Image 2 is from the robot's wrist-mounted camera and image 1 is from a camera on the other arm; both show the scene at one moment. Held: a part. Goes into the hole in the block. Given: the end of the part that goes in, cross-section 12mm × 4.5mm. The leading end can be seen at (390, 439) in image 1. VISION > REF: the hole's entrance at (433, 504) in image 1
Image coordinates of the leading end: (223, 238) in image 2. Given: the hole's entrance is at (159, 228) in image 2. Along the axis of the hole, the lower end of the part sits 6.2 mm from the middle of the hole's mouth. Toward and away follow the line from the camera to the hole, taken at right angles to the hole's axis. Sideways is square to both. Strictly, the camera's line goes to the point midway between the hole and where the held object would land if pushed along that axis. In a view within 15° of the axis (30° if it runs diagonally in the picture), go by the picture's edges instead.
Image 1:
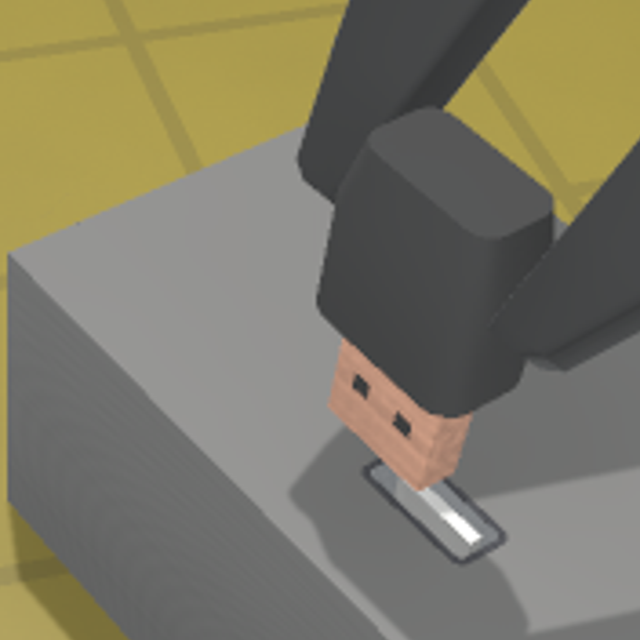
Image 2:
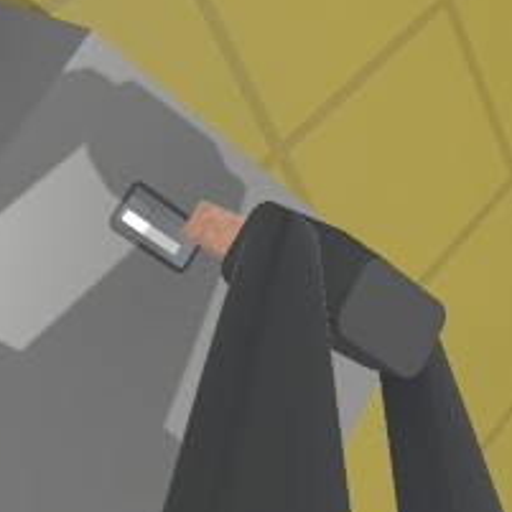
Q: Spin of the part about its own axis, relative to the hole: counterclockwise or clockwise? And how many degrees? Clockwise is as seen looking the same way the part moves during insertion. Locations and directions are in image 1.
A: Counterclockwise, 1°
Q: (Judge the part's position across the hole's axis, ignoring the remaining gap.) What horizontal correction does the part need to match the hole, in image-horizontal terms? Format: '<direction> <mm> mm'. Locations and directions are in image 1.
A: right 5 mm
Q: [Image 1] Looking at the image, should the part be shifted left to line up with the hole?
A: No
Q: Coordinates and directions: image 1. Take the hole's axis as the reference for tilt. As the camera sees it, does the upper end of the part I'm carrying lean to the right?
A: Yes
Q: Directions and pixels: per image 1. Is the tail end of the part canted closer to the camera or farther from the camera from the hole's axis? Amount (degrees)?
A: Closer, 1°
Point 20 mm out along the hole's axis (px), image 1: (474, 339)
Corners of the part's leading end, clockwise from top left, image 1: (325, 407), (364, 387), (456, 473), (416, 494)
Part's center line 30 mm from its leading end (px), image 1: (459, 172)
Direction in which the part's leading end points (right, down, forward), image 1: [-0.03, 0.64, 0.77]
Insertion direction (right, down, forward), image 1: [-0.01, 0.66, 0.75]
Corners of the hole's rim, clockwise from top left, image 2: (137, 186), (203, 233), (181, 268), (113, 222)
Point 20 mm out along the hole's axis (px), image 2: (261, 279)
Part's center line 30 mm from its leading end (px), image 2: (393, 318)
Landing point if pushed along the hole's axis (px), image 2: (194, 224)
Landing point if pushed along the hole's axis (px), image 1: (379, 487)
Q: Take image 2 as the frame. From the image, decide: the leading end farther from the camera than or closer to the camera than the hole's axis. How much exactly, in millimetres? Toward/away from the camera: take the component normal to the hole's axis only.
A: Farther, 4 mm
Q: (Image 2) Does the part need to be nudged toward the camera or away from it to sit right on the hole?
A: Toward it
